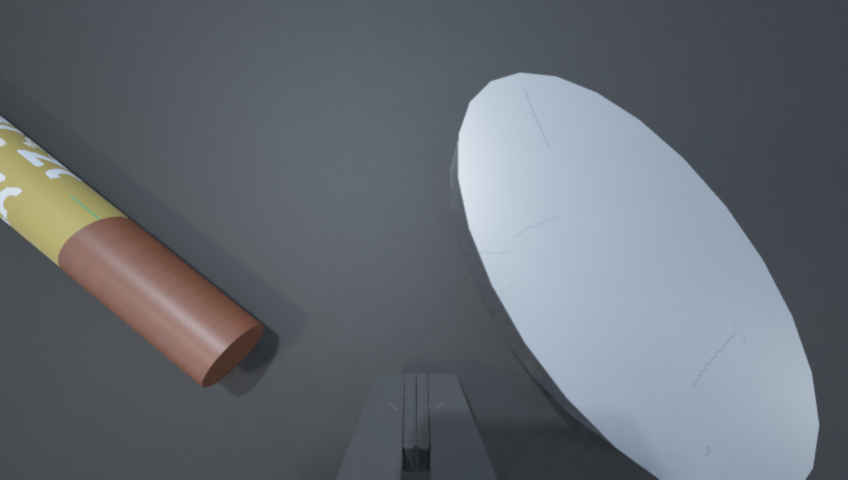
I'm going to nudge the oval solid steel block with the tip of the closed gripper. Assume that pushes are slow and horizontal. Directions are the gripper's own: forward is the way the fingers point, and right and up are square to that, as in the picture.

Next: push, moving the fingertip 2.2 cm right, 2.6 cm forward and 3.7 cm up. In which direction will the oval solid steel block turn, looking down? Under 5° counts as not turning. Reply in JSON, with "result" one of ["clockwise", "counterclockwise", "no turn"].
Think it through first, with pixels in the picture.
The push goes from (416, 384) to (507, 188).
In the picture, it goes mostly up.
The center of mass is at (603, 275). Projected to the push's height, it's at (594, 277).
The push's line passes left of the center of mass.
Pushing up, left of the center of mass, turns it clockwise.
Answer: {"result": "clockwise"}

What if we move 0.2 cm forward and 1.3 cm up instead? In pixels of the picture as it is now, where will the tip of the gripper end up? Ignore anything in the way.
(416, 332)

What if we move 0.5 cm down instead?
(416, 401)
